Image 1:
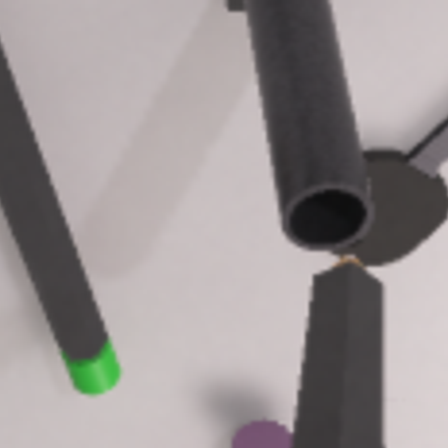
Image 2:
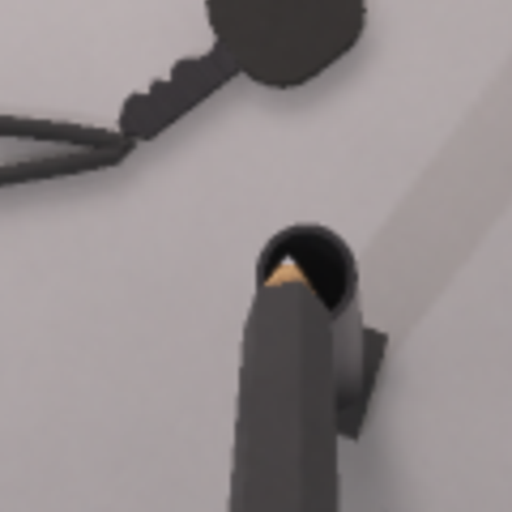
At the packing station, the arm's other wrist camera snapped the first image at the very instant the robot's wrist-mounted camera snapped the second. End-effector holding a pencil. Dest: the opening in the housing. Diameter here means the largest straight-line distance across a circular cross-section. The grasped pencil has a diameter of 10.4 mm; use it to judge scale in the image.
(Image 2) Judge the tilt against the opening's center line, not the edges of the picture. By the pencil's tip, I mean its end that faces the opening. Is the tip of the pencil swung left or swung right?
It's swung left.
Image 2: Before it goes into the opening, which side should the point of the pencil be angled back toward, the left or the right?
It should be angled back toward the right.
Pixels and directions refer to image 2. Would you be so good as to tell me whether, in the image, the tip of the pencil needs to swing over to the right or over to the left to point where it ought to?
It needs to swing 2° over to the right.
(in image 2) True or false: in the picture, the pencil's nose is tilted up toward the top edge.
True
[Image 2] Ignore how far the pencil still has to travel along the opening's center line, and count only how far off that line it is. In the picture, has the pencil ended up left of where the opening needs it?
Yes
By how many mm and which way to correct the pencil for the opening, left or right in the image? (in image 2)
1.9 mm right
